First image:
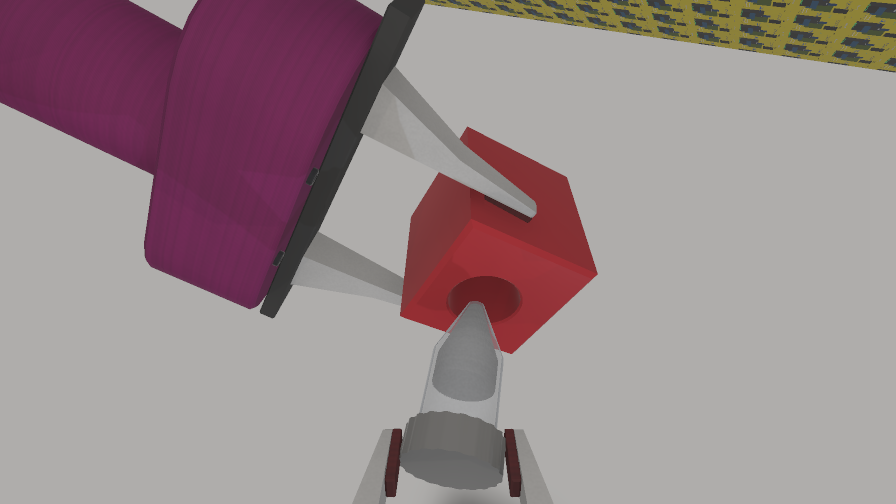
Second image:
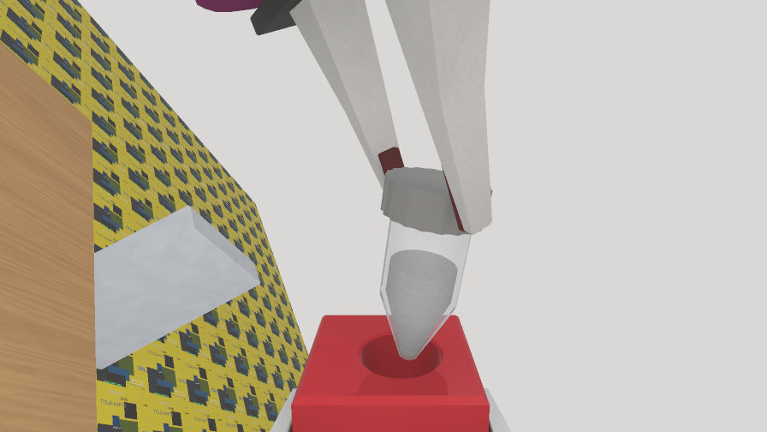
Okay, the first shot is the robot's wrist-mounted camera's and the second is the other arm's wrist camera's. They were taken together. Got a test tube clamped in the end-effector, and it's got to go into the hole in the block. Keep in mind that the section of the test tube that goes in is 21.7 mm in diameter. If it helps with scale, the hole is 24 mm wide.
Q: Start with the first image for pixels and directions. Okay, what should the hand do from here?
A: Tilt the test tube's rear end 9° to the right and 3° nearer to the camera, pivoting on its tip. Shift the test tube 2.8 mm to the right. Then slide it straight in.
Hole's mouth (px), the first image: (484, 302)
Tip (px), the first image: (476, 305)
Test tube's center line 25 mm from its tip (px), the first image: (465, 373)
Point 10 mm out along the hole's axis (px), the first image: (485, 326)
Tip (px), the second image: (407, 353)
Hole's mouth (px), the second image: (400, 352)
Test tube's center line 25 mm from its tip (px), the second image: (421, 278)
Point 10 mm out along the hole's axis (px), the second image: (400, 321)
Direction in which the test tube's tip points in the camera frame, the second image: [-0.13, 0.94, 0.31]
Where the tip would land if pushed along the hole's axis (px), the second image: (407, 355)
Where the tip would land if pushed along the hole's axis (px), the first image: (476, 304)
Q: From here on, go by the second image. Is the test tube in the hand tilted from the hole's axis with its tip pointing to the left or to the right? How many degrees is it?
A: 8° left
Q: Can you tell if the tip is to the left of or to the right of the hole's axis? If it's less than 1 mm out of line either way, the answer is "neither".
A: Right
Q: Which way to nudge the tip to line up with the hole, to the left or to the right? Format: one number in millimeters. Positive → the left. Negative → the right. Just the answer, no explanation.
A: 2.2
